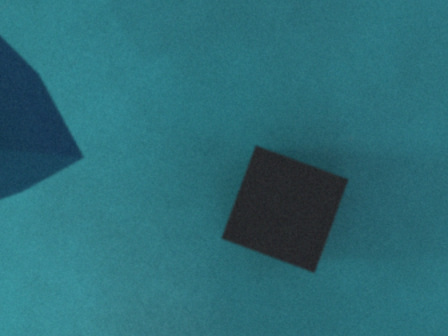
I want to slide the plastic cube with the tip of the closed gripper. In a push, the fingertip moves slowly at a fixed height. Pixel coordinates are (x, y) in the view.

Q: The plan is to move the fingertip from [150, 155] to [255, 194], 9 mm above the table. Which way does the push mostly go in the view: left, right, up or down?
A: right

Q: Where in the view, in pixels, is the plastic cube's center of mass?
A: [285, 206]

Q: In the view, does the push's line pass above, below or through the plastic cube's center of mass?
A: Through it

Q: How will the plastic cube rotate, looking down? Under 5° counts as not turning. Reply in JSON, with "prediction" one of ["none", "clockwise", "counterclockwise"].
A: {"prediction": "none"}
